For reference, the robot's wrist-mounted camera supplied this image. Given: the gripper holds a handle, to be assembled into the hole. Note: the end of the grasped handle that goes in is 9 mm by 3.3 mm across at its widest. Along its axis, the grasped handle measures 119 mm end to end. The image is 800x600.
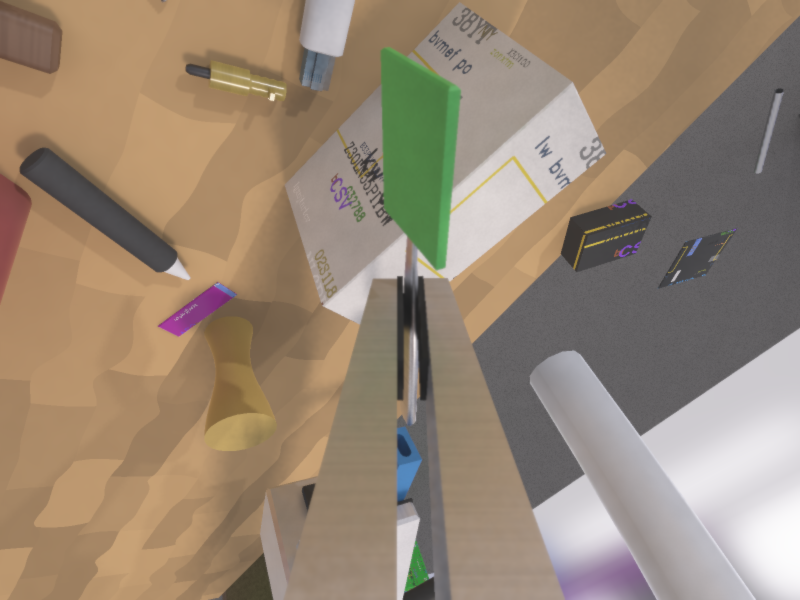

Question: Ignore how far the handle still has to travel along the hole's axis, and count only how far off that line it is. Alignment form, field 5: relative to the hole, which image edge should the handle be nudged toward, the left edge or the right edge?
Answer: Right edge
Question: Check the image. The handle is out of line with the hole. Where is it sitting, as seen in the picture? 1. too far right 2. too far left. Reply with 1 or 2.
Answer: 2
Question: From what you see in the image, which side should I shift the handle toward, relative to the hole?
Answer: The right
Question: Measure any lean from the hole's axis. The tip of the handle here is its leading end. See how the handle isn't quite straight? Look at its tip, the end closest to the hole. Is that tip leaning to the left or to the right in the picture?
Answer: Right
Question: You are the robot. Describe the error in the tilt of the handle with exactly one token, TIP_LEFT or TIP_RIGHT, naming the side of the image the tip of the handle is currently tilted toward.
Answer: TIP_RIGHT
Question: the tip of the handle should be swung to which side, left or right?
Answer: left
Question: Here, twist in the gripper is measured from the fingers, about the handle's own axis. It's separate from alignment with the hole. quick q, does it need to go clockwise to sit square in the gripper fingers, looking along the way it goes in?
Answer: yes
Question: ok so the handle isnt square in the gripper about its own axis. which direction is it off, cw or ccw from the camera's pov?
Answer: ccw
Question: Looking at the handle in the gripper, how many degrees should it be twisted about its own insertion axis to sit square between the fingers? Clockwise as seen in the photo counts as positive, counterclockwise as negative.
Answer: 24°
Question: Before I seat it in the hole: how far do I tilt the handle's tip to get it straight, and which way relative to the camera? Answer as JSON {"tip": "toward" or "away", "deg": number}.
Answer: {"tip": "toward", "deg": 10}
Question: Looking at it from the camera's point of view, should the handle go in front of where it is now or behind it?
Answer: front
